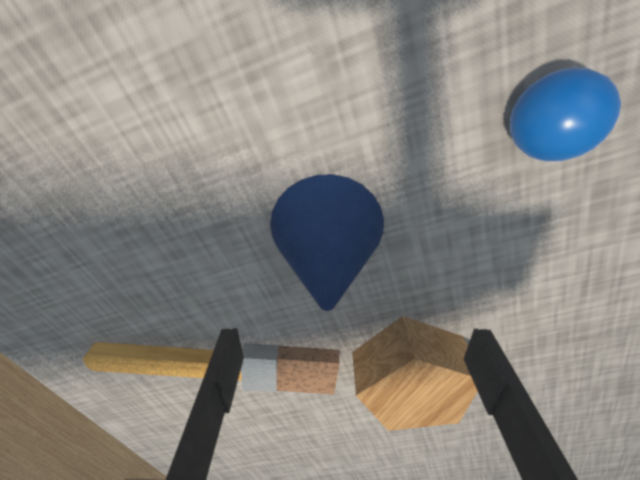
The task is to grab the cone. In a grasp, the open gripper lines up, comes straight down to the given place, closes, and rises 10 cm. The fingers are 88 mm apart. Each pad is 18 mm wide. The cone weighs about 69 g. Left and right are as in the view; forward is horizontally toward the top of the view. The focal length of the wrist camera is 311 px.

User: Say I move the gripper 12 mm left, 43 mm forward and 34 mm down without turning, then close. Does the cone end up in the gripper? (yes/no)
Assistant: no

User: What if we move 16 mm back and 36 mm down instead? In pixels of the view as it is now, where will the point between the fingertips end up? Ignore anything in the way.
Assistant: (346, 307)

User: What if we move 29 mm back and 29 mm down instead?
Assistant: (346, 335)

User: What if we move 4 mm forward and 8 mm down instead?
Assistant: (352, 321)

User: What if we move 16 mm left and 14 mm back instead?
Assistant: (312, 366)
